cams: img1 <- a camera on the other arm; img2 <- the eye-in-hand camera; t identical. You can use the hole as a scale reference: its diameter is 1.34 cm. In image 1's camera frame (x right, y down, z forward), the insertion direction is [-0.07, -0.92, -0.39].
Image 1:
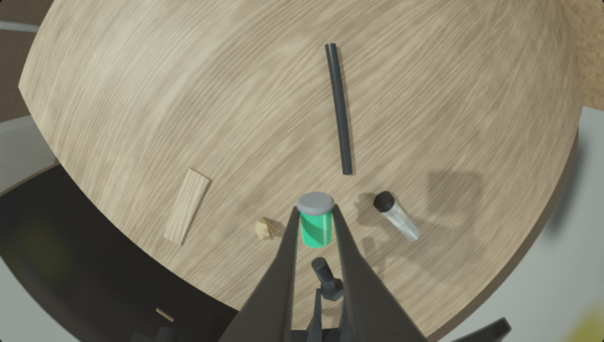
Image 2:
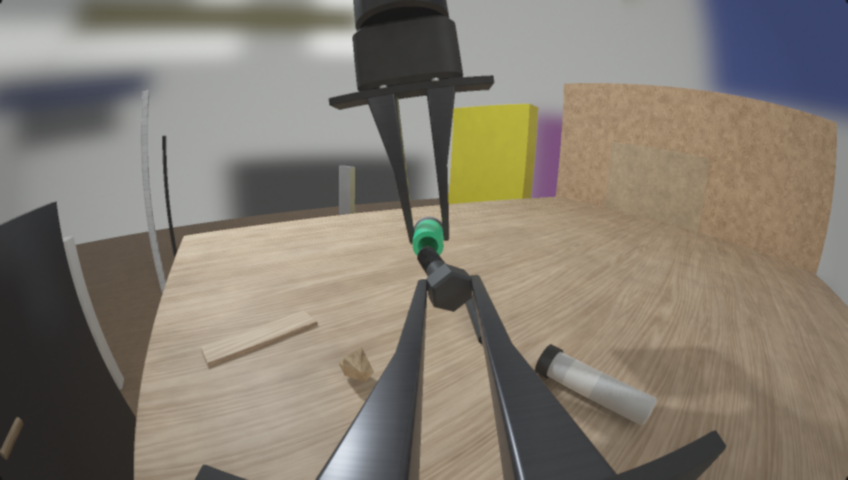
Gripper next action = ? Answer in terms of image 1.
Tilt the held part's rear end 17 deg to the left, pivoting on its tip. Shift the held part 2.8 mm further from the camera. Then slide it straight in.
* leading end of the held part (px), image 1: (318, 262)
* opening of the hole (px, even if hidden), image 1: (317, 237)
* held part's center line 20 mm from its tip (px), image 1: (326, 277)
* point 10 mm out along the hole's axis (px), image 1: (317, 248)
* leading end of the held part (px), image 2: (426, 255)
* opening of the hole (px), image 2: (428, 246)
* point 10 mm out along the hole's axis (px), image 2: (427, 252)
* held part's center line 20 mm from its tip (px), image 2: (436, 270)
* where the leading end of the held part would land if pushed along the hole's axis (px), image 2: (427, 242)
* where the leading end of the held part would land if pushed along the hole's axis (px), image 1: (317, 240)

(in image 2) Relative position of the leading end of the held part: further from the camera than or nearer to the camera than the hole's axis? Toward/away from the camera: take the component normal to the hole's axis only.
nearer

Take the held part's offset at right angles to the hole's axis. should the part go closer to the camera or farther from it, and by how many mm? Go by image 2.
farther from the camera, 2.8 mm
